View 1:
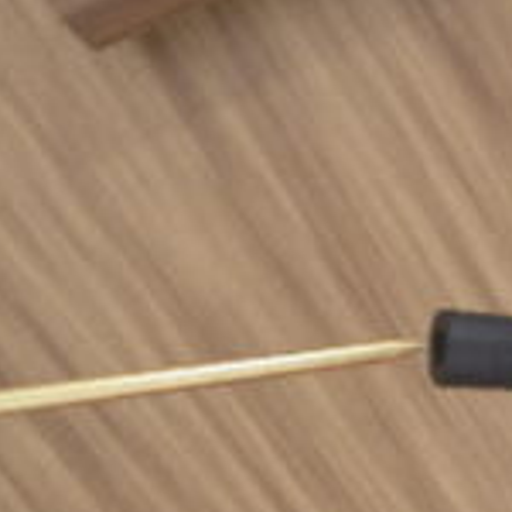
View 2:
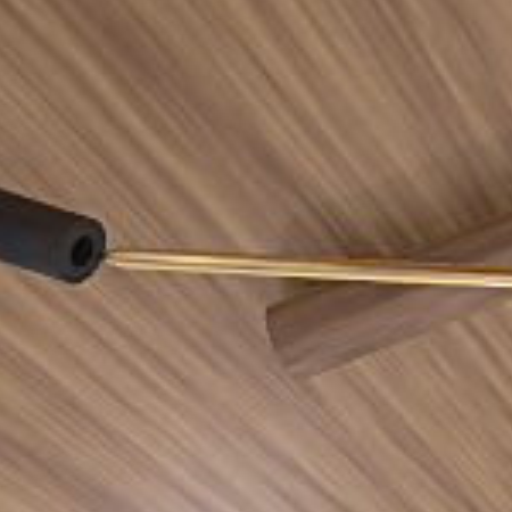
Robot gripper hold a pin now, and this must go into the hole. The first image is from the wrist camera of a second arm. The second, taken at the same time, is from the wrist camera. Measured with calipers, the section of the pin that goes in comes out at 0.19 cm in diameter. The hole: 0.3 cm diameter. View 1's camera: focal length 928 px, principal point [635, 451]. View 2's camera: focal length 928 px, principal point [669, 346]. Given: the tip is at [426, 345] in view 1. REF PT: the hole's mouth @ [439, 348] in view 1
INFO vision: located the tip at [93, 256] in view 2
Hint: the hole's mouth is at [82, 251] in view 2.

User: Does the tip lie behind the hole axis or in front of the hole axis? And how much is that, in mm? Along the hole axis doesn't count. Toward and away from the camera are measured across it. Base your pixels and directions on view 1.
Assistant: 0.0 mm

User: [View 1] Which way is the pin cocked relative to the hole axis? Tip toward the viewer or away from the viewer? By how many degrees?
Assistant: toward, 9 degrees

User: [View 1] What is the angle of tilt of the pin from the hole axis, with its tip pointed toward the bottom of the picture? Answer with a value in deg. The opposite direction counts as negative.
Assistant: -12

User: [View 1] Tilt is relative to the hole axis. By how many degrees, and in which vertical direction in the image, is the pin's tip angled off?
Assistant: 12° up
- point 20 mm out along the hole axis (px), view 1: [158, 327]
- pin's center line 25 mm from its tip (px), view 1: [73, 392]
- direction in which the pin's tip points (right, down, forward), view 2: [-1.00, -0.05, 0.04]
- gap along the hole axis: 1.0 mm
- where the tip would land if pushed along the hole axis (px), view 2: [83, 252]
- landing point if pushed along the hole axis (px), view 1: [439, 346]

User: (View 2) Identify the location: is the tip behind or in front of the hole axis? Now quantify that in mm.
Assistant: behind, 0.1 mm

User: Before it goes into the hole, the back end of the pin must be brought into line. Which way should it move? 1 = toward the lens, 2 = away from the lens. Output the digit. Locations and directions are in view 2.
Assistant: 2
